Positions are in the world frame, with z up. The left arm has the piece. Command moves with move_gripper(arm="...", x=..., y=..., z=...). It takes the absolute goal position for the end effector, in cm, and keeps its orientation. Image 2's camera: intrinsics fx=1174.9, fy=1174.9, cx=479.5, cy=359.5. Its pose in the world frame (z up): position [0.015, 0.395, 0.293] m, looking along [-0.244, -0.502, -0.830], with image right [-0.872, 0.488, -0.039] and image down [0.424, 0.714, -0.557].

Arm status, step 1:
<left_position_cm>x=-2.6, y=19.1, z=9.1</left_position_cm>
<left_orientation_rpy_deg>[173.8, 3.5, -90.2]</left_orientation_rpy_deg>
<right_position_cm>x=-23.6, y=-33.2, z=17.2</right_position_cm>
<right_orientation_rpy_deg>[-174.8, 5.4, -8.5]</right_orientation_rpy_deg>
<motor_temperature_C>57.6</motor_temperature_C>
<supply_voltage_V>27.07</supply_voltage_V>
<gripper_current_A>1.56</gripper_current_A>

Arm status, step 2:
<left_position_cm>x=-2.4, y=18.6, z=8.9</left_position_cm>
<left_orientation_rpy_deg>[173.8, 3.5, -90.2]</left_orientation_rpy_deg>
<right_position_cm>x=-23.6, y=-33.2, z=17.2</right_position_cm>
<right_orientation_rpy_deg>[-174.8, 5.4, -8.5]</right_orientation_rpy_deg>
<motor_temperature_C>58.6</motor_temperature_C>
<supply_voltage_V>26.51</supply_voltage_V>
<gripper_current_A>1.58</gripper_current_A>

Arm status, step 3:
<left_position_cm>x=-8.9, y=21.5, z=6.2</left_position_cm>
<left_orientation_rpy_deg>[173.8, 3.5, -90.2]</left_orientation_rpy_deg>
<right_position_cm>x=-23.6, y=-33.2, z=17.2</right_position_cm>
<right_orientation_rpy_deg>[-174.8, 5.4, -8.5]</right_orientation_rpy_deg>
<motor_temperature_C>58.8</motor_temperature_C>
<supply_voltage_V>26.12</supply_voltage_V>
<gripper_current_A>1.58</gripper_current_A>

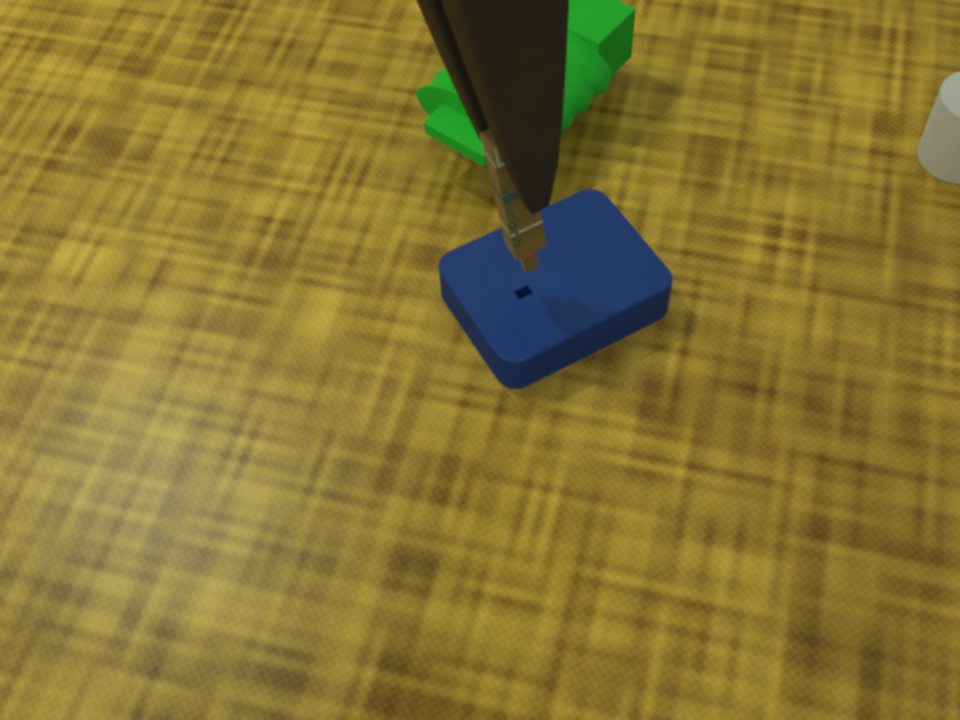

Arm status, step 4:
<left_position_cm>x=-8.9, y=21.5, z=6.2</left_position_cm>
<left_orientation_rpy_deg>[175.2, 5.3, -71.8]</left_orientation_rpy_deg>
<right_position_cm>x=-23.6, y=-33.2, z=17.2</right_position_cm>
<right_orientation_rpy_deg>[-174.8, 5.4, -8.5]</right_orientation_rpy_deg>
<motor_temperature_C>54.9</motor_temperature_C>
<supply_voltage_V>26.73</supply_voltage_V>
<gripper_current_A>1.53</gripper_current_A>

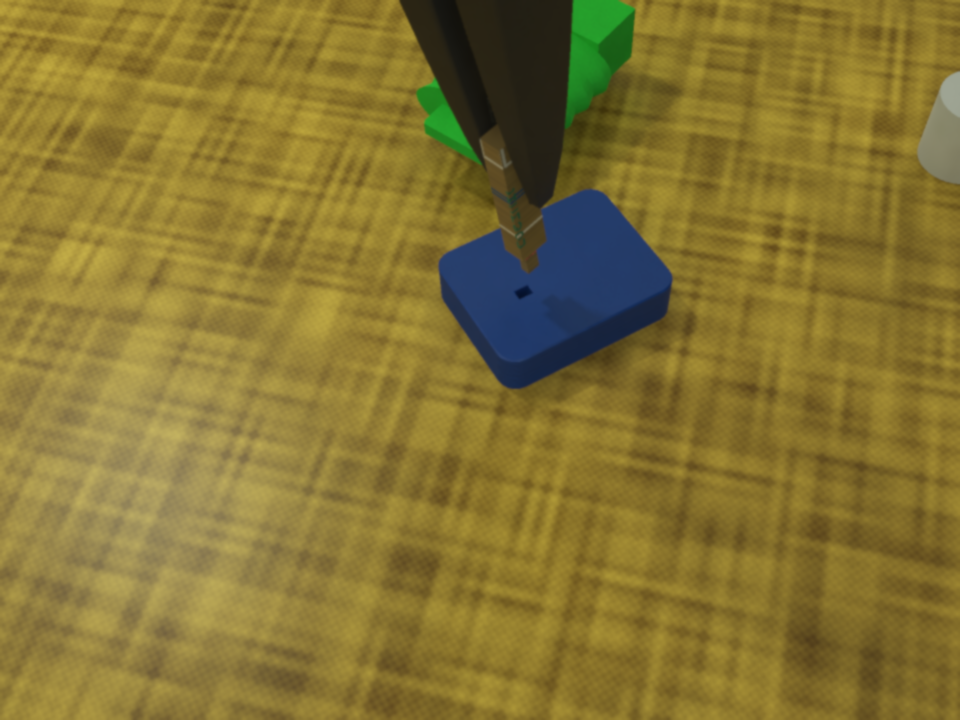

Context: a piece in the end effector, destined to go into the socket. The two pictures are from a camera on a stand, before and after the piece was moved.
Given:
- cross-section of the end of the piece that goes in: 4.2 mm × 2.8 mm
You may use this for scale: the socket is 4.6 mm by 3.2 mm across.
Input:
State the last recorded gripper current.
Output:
1.53 A
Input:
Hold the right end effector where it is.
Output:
move_gripper(arm="right", x=-23.6, y=-33.2, z=17.2)
